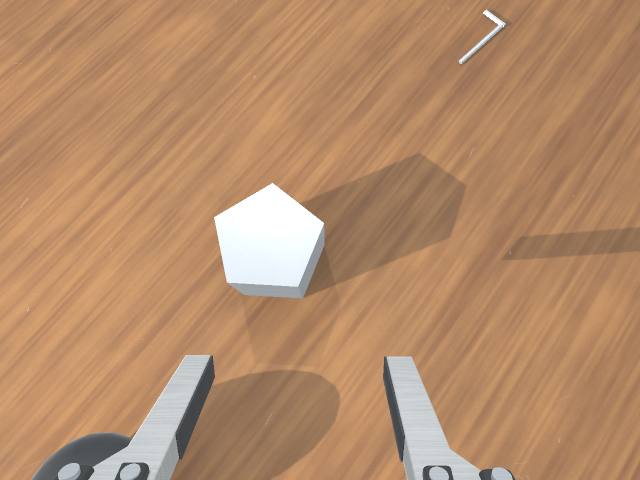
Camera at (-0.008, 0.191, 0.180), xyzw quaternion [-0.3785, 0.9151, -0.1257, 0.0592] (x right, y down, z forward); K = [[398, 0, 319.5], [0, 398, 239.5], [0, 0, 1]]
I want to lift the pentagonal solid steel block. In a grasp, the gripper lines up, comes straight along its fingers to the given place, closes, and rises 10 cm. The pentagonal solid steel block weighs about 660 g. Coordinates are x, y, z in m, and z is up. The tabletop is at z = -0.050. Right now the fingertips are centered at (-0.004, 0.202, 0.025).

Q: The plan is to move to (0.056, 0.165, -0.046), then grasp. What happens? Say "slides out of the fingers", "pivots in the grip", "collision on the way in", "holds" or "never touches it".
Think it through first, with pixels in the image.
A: Open fingertips: (227, 241) and (334, 241)
Their height above the table: 0.004 m
Way in: clear.
The fingers overlap it by 0.049 m from their tips.
Width at the pads: 0.055 m
Once gripped, the pads press on it head-on.
Weight: about 660 g
Center of mass: (272, 248)
The pads can hold that.
Answer: holds
